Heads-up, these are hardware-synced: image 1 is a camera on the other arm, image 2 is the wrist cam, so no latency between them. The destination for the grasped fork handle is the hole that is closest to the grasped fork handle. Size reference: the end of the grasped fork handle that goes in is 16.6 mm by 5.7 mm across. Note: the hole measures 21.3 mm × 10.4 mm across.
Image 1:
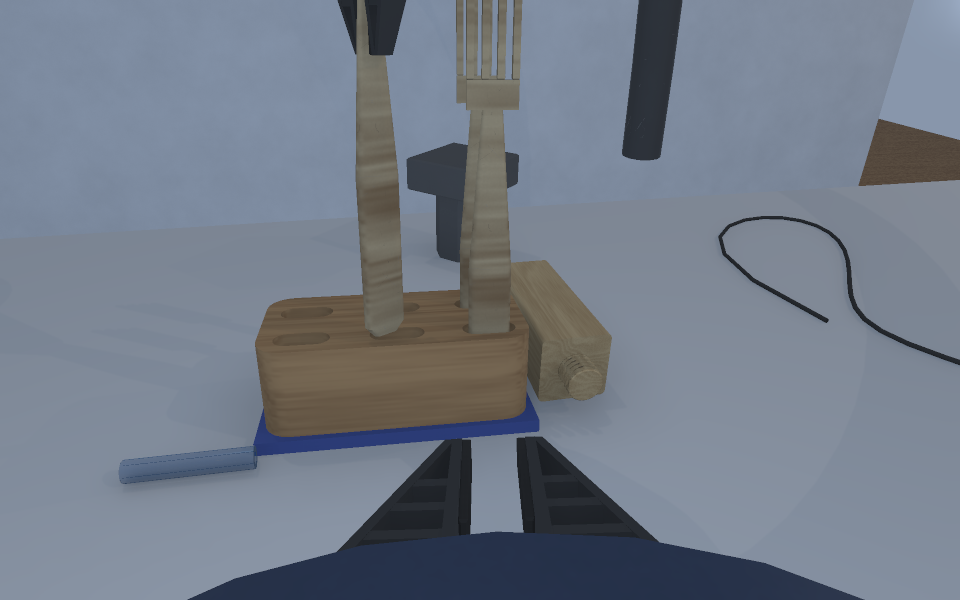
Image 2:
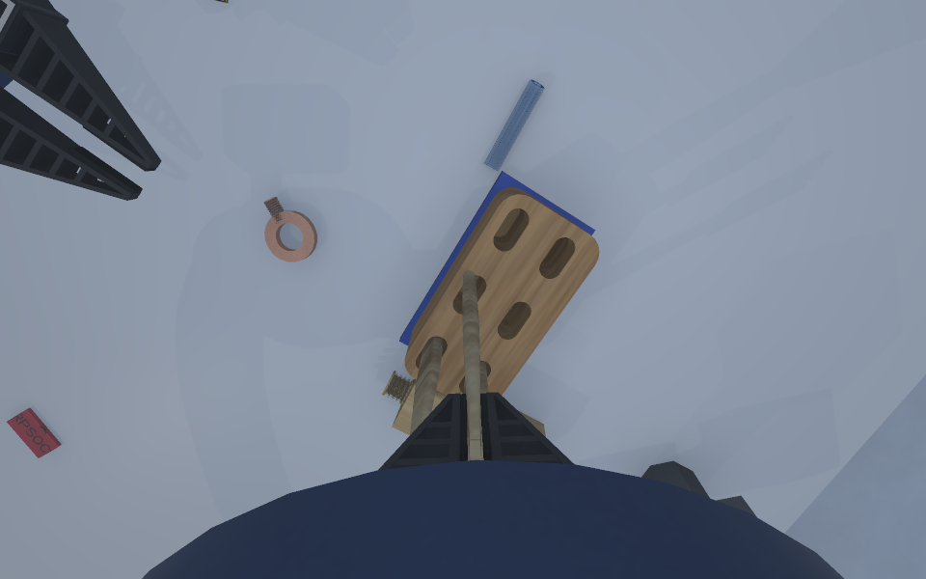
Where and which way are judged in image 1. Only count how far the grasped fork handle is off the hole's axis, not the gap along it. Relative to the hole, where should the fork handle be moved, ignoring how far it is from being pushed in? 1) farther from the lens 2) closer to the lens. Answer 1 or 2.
1
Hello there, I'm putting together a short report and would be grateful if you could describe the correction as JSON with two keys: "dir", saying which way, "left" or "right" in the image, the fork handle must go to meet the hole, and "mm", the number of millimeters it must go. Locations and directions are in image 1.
{"dir": "right", "mm": 4.6}
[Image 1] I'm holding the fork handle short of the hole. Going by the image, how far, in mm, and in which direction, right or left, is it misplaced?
4.6 mm, left
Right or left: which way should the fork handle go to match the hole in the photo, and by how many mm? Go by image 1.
Right, 4.6 mm
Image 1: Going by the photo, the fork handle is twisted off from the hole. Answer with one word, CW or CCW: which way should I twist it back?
CW
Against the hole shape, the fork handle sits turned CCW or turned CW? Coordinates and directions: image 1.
CCW
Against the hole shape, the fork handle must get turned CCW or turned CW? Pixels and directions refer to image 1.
CW
